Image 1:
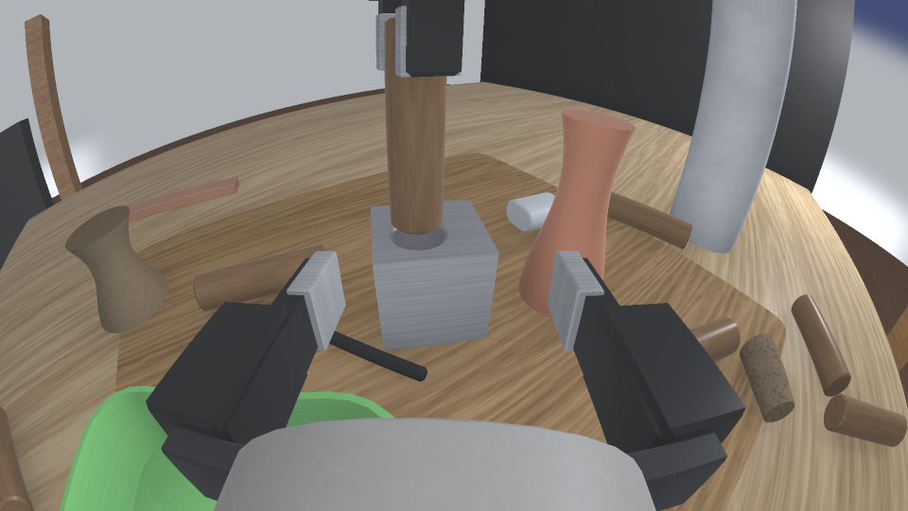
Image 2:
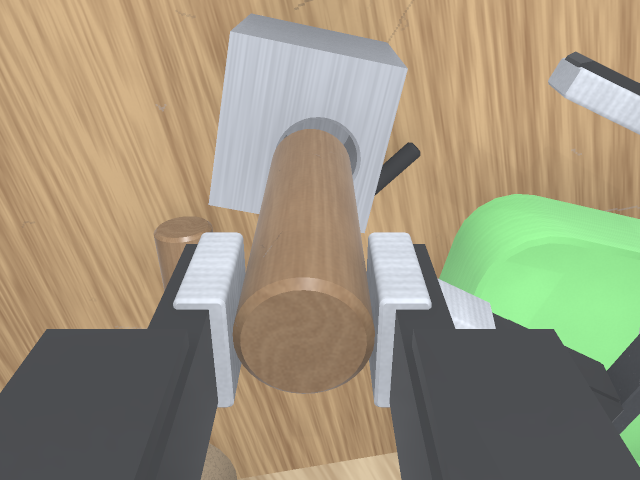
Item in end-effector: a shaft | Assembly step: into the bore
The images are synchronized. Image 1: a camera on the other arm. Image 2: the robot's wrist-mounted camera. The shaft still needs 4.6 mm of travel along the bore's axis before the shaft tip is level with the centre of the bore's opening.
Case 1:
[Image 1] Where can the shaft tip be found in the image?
(416, 222)
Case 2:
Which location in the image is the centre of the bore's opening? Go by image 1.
(418, 234)
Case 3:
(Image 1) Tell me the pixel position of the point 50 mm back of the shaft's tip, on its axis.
(415, 98)
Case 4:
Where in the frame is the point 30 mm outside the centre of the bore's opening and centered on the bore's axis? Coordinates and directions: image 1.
(418, 165)
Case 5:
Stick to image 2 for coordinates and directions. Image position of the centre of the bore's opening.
(317, 159)
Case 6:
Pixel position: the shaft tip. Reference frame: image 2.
(311, 166)
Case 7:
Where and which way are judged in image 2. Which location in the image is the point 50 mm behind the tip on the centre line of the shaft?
(307, 252)
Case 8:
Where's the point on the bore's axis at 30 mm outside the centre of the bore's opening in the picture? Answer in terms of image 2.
(317, 201)
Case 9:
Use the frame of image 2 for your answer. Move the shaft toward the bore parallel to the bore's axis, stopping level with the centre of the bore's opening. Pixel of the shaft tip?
(311, 160)
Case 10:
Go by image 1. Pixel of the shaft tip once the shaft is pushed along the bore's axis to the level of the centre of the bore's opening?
(417, 232)
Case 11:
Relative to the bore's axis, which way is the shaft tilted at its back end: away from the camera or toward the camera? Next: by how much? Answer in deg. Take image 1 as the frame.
0°
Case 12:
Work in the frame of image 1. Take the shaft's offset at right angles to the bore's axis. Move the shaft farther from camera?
No
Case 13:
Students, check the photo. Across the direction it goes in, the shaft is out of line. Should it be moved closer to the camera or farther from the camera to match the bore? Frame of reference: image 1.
Closer
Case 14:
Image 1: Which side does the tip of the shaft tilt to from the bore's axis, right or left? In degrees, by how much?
0°
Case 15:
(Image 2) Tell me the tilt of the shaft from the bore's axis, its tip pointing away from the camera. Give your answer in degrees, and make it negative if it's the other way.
0
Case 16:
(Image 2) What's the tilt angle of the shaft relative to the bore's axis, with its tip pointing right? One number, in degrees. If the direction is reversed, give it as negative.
0
